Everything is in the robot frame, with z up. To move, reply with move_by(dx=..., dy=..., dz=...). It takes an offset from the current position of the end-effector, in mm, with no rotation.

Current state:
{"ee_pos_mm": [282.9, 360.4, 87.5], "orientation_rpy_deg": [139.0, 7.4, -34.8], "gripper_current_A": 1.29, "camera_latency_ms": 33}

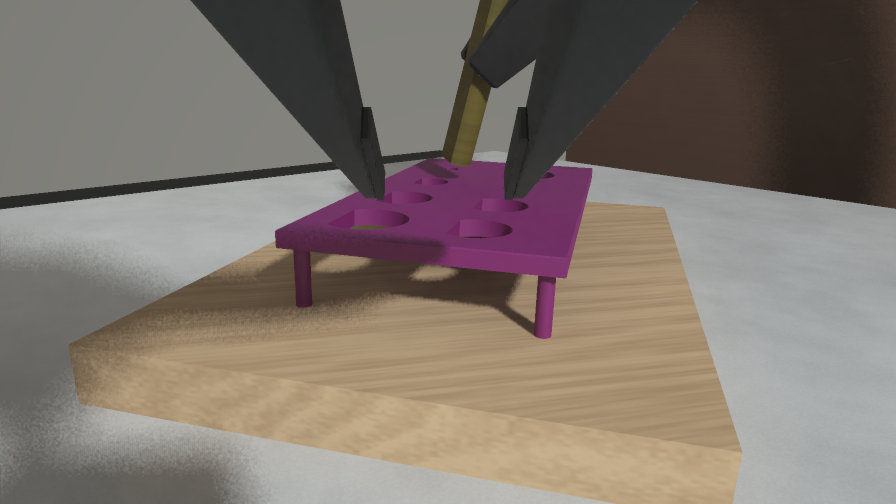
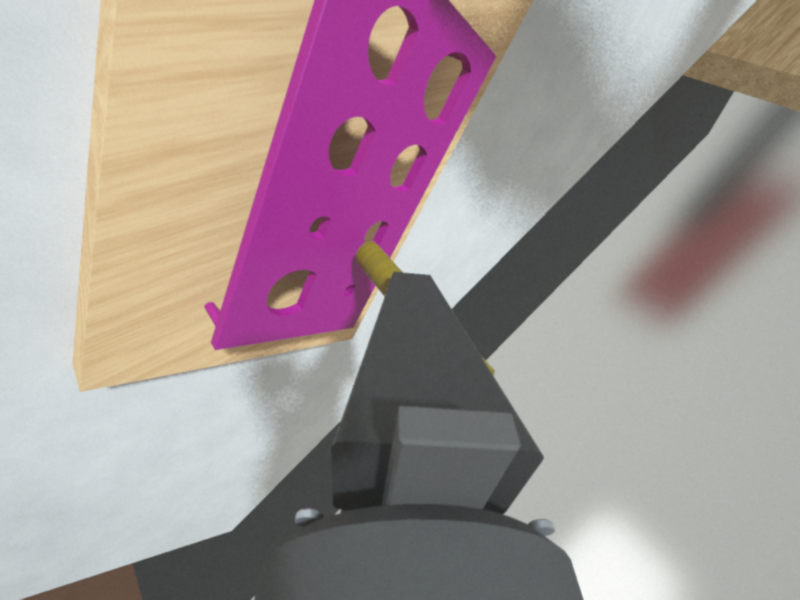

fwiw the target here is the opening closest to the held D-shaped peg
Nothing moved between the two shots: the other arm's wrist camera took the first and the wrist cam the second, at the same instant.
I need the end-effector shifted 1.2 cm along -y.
move_by(dx=0.0, dy=-12.0, dz=0.0)
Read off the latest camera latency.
33 ms
